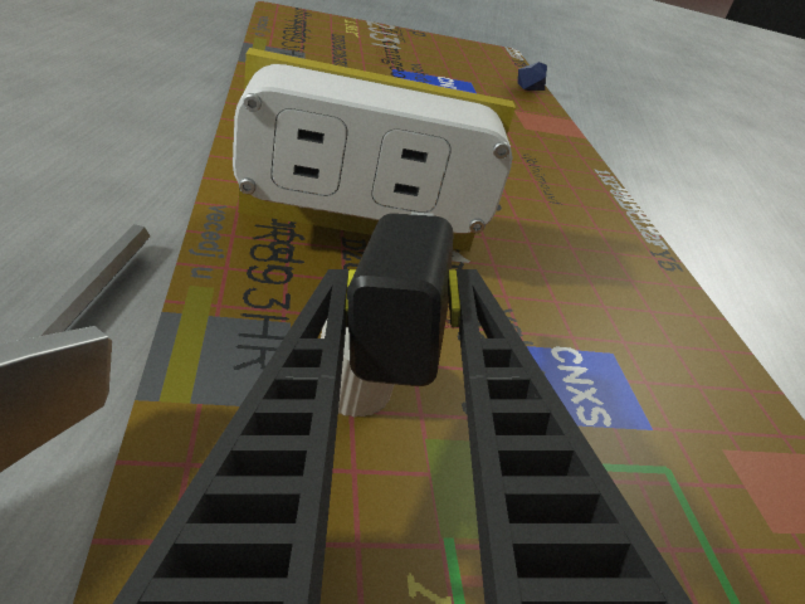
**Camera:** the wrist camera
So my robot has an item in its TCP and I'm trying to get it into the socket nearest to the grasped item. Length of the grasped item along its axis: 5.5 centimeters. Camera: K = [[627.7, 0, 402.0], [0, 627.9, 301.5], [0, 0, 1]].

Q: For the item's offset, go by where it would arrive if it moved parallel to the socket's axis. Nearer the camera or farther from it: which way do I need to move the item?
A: Nearer the camera.
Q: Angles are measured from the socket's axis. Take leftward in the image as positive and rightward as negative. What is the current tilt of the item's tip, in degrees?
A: -8°
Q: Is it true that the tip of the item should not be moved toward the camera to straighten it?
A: No
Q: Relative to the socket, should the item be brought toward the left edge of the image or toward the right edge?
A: It should be brought toward the left edge.
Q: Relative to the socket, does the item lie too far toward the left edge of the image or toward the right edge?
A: It lies too far toward the right edge.
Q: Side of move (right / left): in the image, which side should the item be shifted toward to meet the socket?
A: Left
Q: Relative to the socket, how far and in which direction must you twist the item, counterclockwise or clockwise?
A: Twist it 11° clockwise.
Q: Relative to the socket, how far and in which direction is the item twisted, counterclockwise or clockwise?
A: It's twisted 11° counterclockwise.
